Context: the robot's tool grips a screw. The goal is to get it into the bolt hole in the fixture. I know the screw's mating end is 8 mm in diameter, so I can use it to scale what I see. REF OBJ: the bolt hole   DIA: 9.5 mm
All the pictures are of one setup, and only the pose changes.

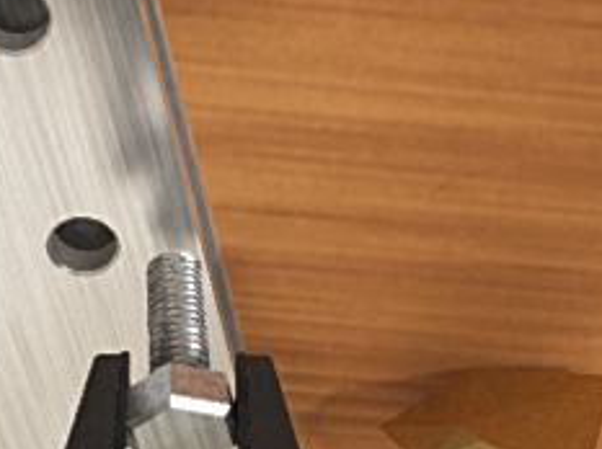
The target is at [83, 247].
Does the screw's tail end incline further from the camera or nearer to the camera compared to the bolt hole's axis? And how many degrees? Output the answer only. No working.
7° further
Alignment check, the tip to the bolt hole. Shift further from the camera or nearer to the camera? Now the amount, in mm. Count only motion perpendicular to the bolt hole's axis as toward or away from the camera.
1 mm further
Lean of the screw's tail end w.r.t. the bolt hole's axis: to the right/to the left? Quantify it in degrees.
3° right

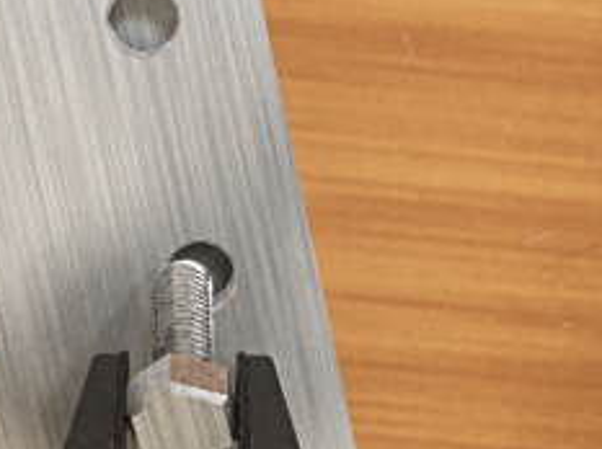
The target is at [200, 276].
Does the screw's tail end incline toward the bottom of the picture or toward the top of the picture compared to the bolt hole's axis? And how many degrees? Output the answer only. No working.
25° down
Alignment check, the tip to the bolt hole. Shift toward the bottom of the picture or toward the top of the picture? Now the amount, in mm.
0 mm
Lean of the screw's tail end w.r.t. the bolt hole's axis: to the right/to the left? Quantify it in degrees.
1° left

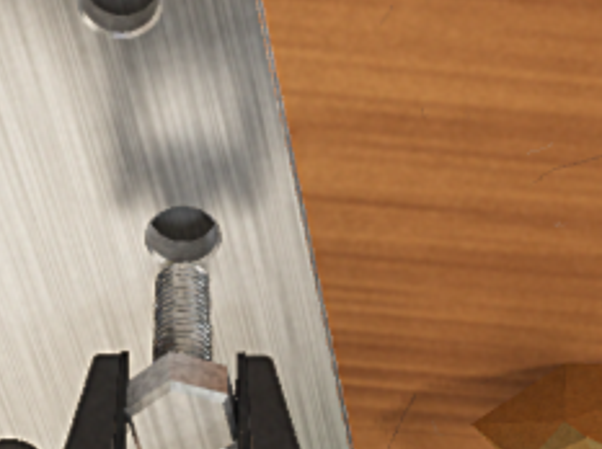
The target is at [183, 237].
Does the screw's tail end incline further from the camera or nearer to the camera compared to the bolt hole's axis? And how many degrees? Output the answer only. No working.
1° nearer
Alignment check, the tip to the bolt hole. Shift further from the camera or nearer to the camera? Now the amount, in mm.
7 mm nearer
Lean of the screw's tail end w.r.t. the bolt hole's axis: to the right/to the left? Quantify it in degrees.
0°

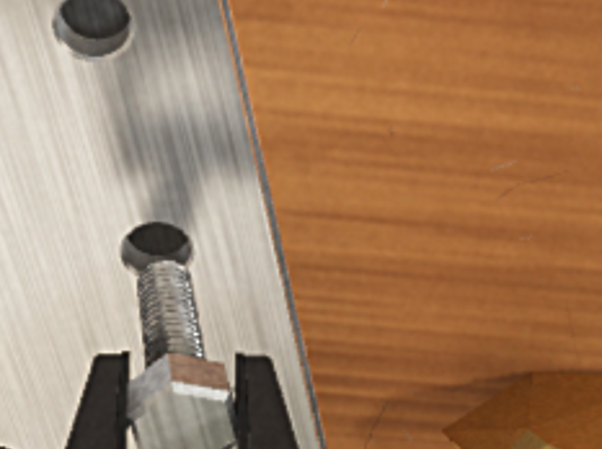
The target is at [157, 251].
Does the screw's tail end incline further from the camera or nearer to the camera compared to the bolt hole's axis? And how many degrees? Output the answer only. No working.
0°
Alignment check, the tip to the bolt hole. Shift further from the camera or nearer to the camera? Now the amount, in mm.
1 mm nearer
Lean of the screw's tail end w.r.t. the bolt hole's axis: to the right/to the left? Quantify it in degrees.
6° right

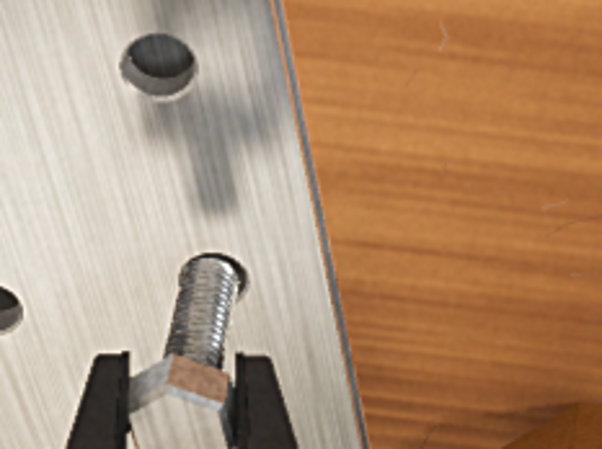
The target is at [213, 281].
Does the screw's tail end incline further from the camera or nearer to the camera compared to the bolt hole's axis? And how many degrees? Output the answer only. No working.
2° further
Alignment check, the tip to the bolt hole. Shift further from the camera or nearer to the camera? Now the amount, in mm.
8 mm further
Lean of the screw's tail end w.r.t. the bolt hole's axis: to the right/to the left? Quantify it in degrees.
5° left

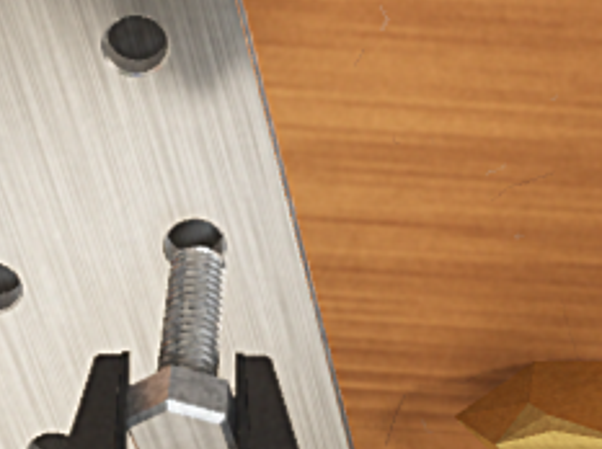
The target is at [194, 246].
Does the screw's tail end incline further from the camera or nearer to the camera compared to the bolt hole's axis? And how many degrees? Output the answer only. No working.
15° further
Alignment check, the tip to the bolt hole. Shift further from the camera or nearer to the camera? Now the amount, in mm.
16 mm further
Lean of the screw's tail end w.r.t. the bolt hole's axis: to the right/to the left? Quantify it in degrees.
5° left

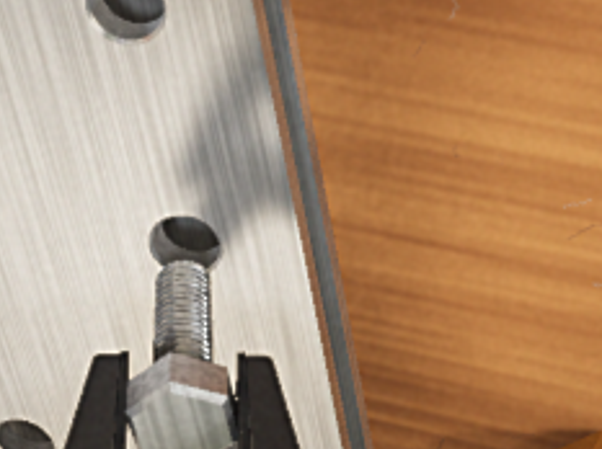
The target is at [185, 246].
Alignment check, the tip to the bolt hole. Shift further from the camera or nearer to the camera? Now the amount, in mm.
4 mm nearer
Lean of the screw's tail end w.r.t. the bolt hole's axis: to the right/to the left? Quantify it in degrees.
12° right

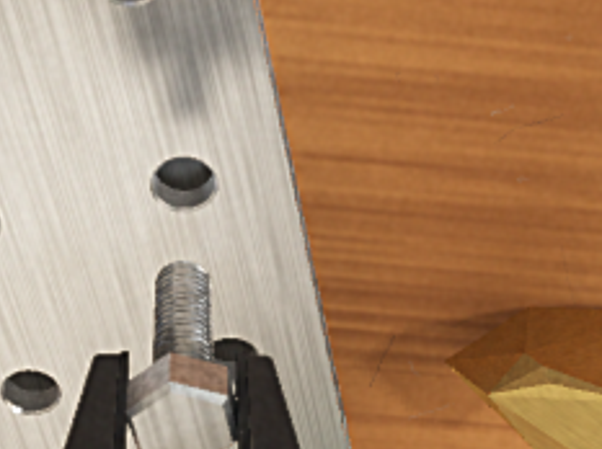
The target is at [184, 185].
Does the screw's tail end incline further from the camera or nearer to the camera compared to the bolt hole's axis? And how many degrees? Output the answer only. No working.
0°
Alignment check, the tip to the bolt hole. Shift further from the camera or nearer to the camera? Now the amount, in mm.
0 mm
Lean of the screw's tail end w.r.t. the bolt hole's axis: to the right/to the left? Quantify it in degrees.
0°
